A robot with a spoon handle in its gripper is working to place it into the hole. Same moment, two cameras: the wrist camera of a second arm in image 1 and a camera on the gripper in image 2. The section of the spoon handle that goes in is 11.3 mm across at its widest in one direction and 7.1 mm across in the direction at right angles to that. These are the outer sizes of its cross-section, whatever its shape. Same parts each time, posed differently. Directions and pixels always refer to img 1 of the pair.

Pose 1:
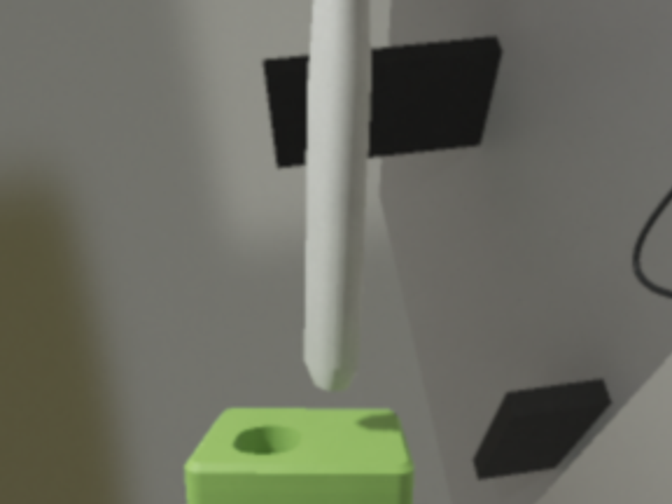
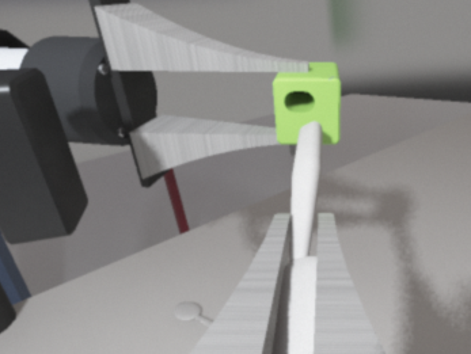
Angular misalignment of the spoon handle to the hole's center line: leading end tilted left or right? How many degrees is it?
2° left

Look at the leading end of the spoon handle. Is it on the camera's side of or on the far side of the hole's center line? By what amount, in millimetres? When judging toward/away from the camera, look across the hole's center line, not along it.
4.9 mm to the far side

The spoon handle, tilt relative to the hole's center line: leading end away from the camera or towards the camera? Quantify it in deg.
0°

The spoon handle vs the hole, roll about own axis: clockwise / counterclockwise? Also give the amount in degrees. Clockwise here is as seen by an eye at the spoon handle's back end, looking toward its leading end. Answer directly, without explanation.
28° counterclockwise

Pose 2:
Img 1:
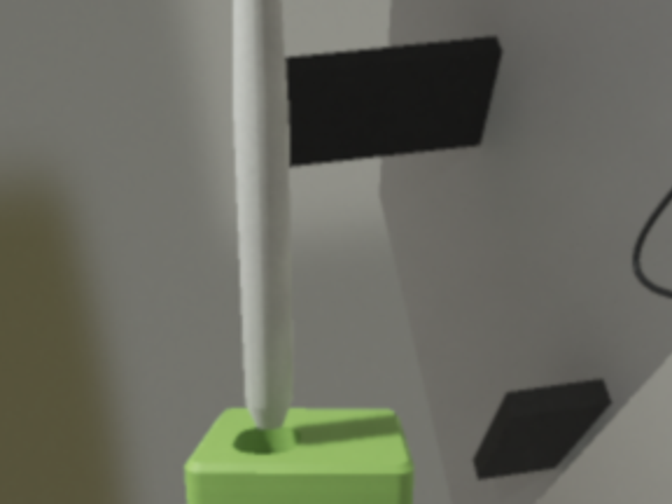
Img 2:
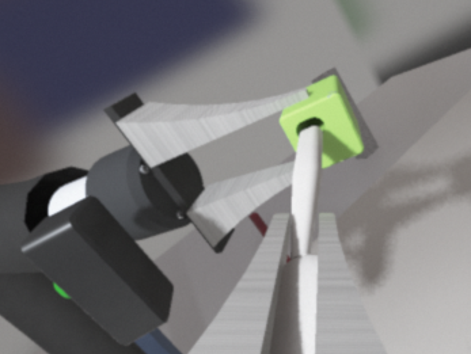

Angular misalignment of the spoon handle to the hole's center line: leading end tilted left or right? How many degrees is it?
0°

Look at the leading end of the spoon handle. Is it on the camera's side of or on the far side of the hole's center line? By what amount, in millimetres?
0.1 mm to the far side

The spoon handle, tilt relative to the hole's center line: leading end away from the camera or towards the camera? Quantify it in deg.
0°

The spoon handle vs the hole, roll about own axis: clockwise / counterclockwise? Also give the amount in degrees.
0°

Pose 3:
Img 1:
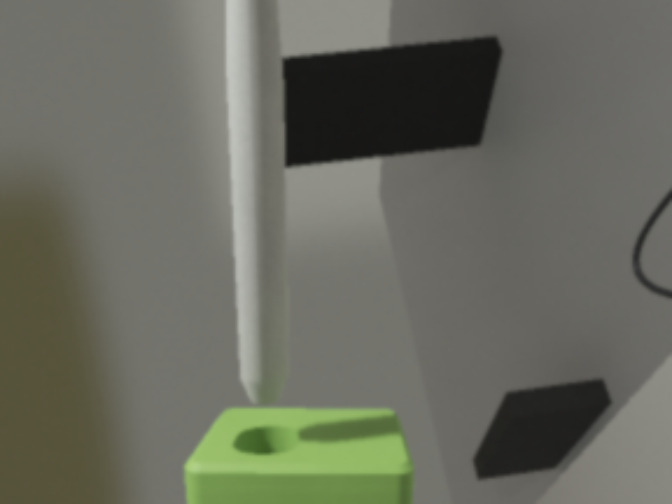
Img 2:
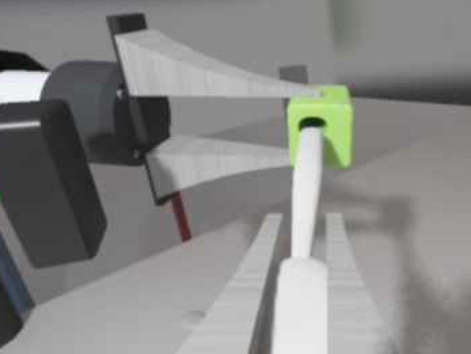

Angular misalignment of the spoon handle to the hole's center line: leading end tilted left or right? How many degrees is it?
0°

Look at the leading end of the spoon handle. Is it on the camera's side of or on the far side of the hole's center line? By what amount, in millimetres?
0.0 mm

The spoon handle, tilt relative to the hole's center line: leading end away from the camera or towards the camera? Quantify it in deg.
0°

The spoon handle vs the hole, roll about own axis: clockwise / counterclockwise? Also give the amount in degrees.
0°

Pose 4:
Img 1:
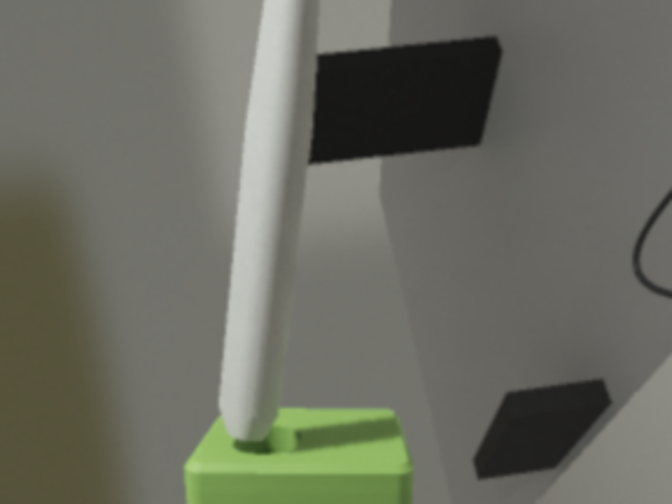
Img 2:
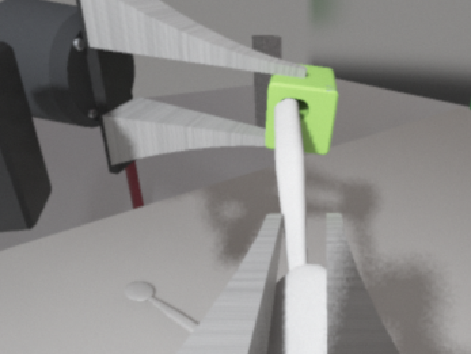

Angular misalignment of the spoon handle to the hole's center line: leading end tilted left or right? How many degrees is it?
8° left

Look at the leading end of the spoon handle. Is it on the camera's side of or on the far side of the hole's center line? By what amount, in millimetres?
3.3 mm to the camera's side

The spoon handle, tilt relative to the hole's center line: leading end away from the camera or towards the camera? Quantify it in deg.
5° towards

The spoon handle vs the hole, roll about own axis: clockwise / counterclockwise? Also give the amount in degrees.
36° counterclockwise
